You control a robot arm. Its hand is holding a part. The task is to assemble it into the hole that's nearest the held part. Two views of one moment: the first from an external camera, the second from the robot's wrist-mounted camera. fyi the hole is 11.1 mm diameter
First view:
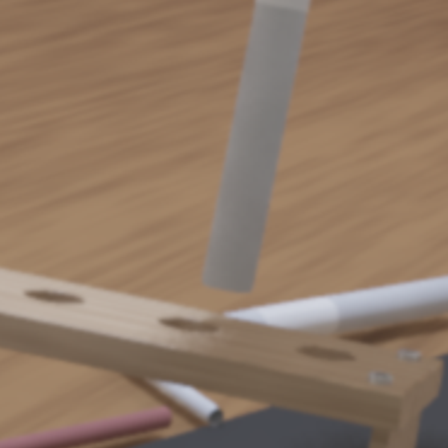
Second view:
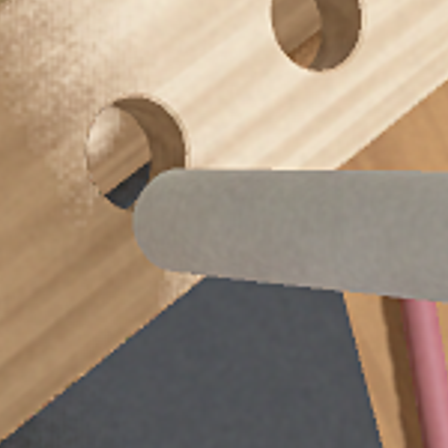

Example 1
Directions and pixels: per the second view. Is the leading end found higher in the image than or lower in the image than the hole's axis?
Lower
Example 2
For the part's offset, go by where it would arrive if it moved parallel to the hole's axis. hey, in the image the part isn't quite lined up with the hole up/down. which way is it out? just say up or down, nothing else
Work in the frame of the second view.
down
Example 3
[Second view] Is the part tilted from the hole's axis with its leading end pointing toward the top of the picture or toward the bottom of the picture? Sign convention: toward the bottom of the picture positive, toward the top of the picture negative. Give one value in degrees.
-5
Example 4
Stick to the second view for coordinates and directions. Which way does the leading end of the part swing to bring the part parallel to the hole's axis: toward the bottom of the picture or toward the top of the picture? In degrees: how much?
Down, 5°
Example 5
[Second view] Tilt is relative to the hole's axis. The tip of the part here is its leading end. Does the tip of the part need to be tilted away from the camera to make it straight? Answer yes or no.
yes
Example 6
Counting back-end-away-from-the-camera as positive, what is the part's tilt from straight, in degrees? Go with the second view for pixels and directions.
2 degrees
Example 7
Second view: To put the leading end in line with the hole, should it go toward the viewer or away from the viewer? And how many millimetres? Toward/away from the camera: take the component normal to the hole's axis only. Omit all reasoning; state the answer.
Away, 1.6 mm
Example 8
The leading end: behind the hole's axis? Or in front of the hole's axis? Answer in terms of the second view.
In front
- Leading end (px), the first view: (226, 288)
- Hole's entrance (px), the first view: (189, 324)
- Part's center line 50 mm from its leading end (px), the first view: (280, 15)
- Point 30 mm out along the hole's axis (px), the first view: (215, 159)
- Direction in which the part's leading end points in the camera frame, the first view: [-0.19, 0.98, -0.02]
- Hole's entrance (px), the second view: (138, 153)
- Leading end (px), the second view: (171, 219)
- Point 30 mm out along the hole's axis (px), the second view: (350, 118)
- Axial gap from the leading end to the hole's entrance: 6.6 mm
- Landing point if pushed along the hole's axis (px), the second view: (132, 223)
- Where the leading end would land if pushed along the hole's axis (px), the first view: (220, 324)
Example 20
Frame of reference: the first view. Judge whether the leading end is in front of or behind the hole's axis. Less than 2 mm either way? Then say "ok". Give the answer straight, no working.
Behind
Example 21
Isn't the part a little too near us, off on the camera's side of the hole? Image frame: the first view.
No
